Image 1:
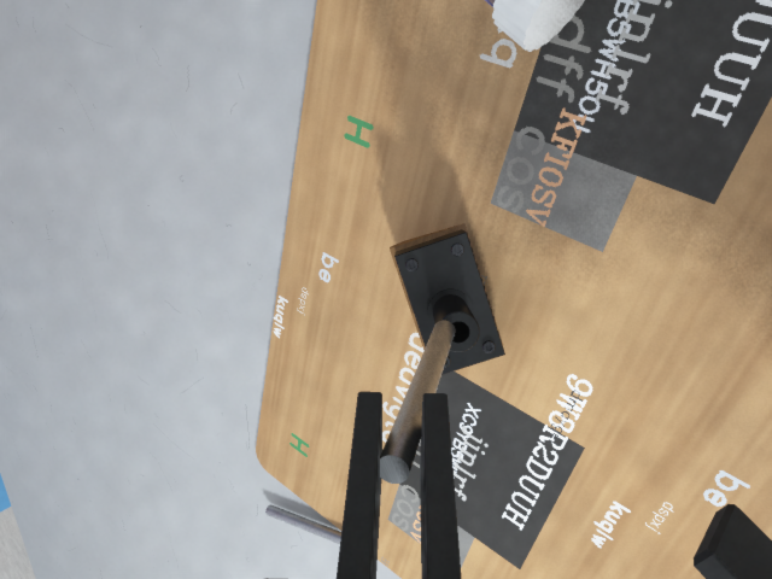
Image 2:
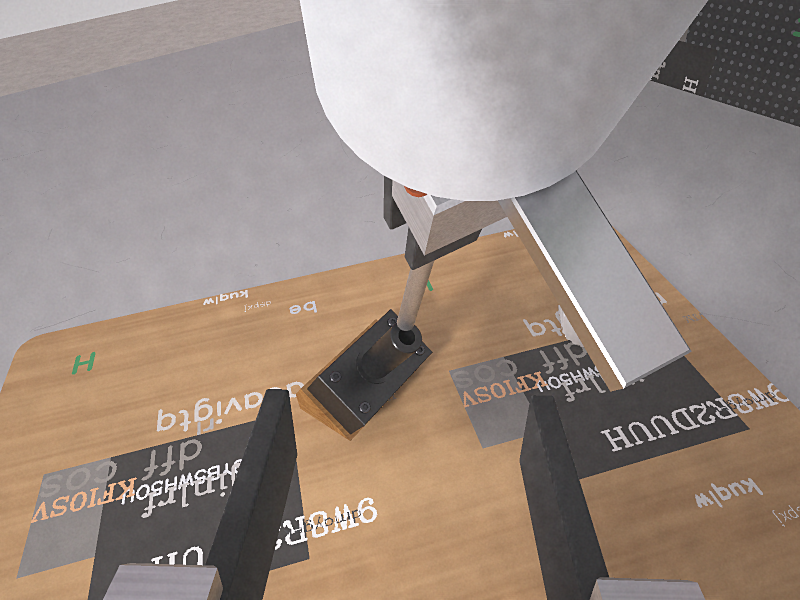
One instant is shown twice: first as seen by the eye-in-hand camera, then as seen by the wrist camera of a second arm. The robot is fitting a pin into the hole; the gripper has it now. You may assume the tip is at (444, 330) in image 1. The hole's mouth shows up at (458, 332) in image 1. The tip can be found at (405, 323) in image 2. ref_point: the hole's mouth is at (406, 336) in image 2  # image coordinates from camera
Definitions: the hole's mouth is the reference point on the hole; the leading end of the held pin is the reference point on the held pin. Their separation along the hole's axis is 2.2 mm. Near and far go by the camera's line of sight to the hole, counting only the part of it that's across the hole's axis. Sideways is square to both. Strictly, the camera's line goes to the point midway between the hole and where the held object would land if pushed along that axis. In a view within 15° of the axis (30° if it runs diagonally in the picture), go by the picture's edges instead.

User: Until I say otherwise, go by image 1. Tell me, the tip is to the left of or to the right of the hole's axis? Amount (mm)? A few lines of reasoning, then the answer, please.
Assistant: Tip at (444, 330), hole at (458, 332)
Gap along the axis ≈ 2.2 mm
Pushed straight in, it lands at (444, 328)
Its miss has a component of 14.7 px to the left
Scale that way ≈ 2.98 px/mm
Offset = 14.7 / 2.98 = 4.9 mm
Answer: 4.9 mm left

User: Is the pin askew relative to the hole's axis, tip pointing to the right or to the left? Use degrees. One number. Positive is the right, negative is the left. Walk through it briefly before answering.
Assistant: Tip at (444, 330)
50 mm back along its center line: (415, 407)
If it were straight, that would be at (457, 374)
The difference has a component of 40.9 px to the left
At about 4.01 px/mm, that's 40.9 / 4.01 = 10.2 mm
Its back end leans asin(10.2 / 50) = 12° that way, so its tip points to the right
Answer: 12

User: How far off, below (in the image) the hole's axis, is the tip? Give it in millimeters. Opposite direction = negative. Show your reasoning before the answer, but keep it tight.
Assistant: Tip at (444, 330), hole at (458, 332)
Gap along the axis ≈ 2.2 mm
Pushed straight in, it lands at (444, 328)
Its miss has a component of 3.2 px toward the top of the picture
Scale that way ≈ 2.91 px/mm
Offset = 3.2 / 2.91 = 1.1 mm
Answer: -1.1

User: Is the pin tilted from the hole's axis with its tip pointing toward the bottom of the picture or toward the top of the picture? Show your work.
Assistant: Tip at (444, 330)
50 mm back along its center line: (415, 407)
If it were straight, that would be at (457, 374)
The difference has a component of 35.9 px toward the bottom of the picture
At about 3.84 px/mm, that's 35.9 / 3.84 = 9.3 mm
Its back end leans asin(9.3 / 50) = 11° that way, so its tip points toward the top of the picture
Answer: up
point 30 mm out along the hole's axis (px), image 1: (468, 355)
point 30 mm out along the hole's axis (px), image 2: (439, 307)
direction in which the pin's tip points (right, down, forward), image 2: [-0.13, 0.51, 0.85]
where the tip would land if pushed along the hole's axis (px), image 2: (403, 325)
